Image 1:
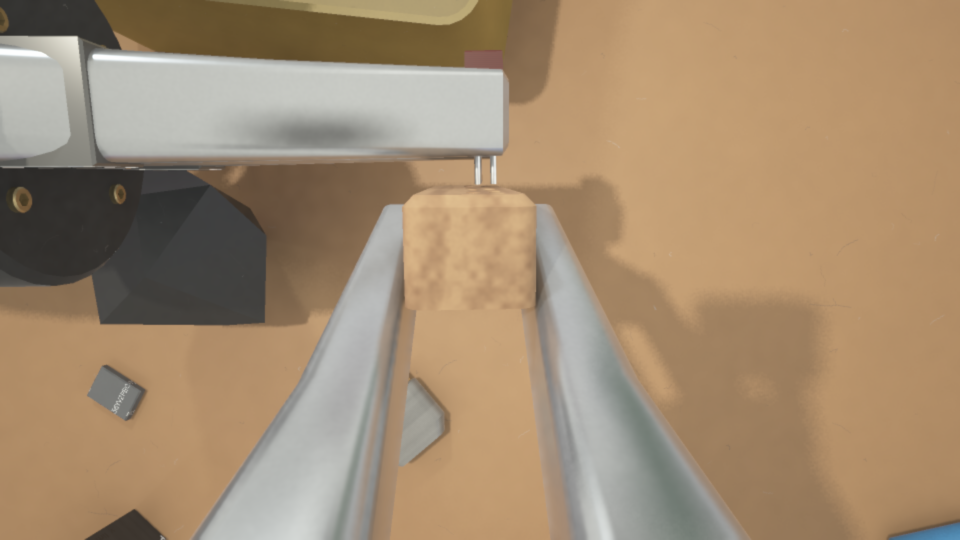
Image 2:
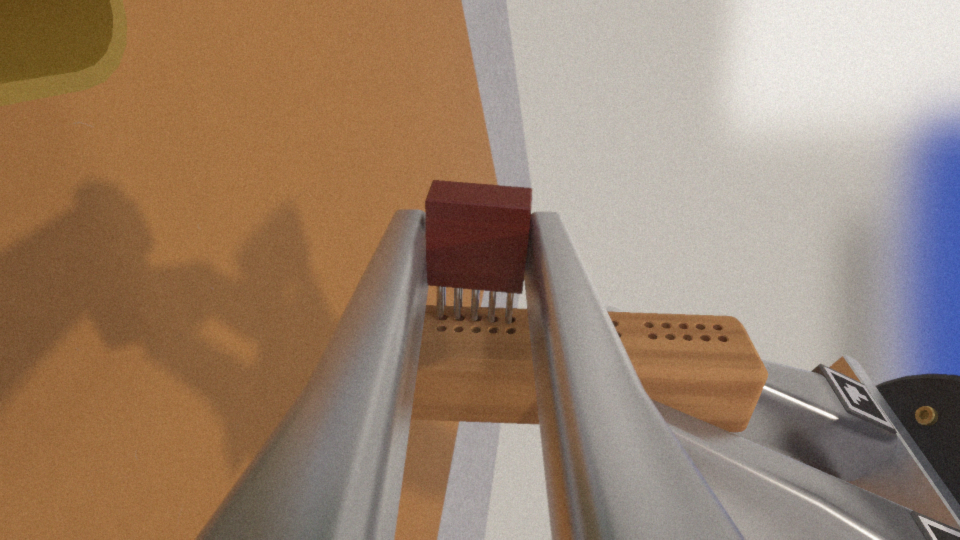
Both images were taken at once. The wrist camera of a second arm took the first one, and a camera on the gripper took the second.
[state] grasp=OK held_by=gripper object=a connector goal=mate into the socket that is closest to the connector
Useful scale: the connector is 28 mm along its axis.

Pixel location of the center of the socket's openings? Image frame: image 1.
[476, 186]
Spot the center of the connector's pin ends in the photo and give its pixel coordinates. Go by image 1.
[486, 182]
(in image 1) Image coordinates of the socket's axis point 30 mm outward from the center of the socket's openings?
[475, 51]
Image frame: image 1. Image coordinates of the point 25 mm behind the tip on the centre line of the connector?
[484, 70]
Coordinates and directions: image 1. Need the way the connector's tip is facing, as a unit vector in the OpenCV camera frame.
[0.02, 0.98, 0.19]
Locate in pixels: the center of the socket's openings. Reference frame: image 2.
[476, 323]
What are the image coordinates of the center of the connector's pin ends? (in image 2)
[474, 313]
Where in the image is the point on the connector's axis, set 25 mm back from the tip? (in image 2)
[479, 206]
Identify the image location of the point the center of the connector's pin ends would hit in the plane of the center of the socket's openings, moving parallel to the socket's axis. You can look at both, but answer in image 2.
[474, 316]
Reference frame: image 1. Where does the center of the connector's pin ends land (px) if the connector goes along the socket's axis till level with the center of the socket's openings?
[486, 186]
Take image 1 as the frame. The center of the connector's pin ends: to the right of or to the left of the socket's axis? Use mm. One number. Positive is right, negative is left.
+2.2
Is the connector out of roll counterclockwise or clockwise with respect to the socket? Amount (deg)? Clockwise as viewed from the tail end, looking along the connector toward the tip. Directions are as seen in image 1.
Clockwise, 3°
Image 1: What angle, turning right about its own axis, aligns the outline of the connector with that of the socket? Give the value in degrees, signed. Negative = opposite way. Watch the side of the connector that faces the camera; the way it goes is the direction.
+3
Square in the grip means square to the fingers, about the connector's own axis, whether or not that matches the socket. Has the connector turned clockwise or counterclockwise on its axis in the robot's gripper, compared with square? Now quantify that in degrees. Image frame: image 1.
Clockwise, 5°
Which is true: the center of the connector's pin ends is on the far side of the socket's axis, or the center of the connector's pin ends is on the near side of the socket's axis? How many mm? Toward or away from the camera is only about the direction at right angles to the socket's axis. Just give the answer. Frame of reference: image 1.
Far side, 0.5 mm
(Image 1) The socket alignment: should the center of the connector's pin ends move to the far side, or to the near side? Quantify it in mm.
Near side, 0.5 mm
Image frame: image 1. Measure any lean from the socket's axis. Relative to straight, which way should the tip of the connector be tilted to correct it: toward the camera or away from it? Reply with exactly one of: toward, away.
toward
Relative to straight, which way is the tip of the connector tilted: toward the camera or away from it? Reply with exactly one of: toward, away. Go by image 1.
away
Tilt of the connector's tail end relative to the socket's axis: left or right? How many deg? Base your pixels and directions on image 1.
0°
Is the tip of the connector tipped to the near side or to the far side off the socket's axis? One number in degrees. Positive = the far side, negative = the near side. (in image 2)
+1
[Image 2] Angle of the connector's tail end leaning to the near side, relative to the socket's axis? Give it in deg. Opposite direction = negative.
+1
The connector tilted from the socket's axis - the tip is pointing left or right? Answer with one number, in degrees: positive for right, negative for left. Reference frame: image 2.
-1
